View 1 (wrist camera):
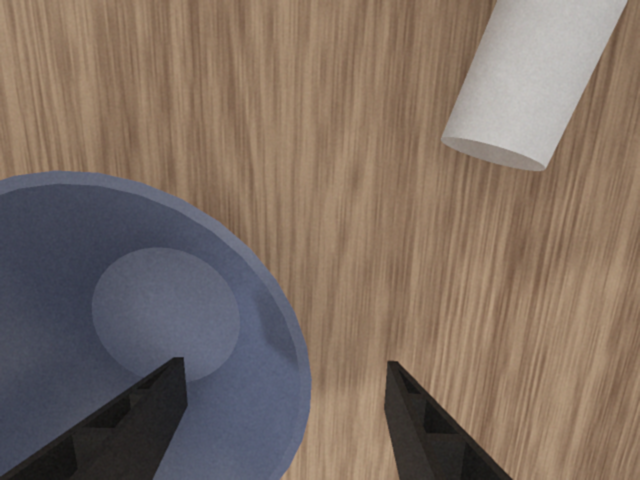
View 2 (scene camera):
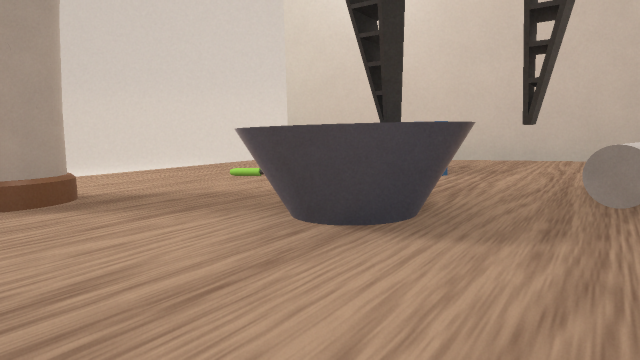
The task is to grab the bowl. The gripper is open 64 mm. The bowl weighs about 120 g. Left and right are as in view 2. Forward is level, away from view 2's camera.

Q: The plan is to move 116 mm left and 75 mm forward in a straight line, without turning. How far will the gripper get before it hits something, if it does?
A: About 25 mm
